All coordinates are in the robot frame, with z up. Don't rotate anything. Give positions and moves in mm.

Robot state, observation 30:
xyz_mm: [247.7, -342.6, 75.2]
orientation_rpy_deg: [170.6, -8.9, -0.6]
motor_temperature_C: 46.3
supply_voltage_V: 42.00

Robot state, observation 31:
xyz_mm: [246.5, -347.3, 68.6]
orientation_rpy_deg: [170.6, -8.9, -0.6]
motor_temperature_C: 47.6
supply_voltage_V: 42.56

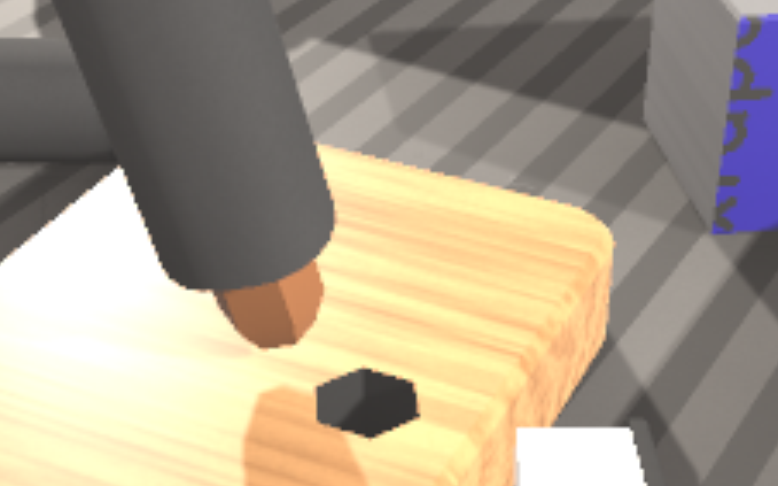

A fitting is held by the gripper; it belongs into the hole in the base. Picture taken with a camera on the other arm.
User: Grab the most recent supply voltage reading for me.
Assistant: 42.56 V
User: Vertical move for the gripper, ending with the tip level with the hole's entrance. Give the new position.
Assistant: [246.5, -347.3, 65.0]
